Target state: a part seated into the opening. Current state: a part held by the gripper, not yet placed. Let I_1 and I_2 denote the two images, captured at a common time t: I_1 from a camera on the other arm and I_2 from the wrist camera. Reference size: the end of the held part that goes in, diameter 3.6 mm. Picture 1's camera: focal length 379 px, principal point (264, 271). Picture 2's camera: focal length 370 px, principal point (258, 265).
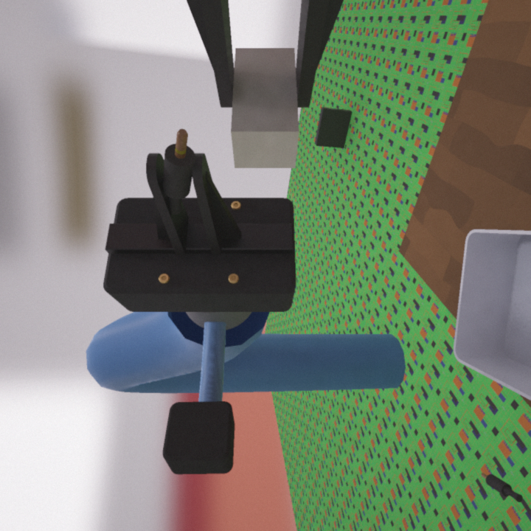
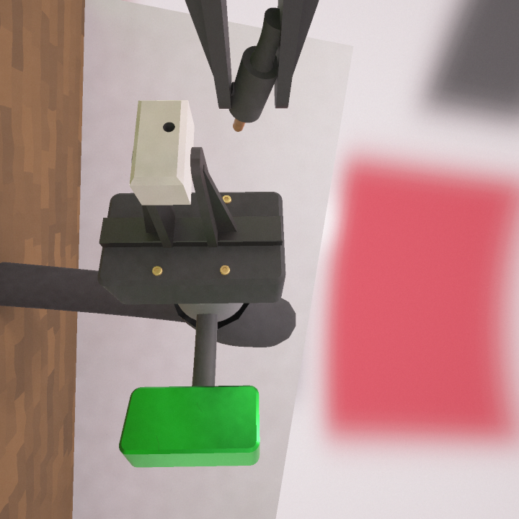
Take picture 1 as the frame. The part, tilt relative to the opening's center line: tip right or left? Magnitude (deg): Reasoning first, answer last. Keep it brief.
Tip at (182, 131)
30 mm back along its center line: (176, 190)
If it were straight, that would be at (197, 190)
The difference has a component of 20.8 px left
At about 2.55 px/mm, that's 20.8 / 2.55 = 8.2 mm
Its back end leans asin(8.2 / 30) = 16° that way, so its tip points right
So: right, 16°

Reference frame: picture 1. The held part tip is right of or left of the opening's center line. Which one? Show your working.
Tip at (182, 131), opening at (254, 121)
Gap along the axis ≈ 2.1 mm
Pushed straight in, it lands at (181, 126)
Its miss has a component of 73.4 px left
Scale that way ≈ 3.1 px/mm
Offset = 73.4 / 3.1 = 23.7 mm
So: left
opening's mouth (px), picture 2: (168, 127)
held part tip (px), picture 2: (237, 128)
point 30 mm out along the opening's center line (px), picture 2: (143, 52)
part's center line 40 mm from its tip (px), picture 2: (274, 26)
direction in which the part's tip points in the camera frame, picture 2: [-0.28, 0.26, 0.92]
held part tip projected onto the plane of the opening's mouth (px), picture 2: (237, 132)
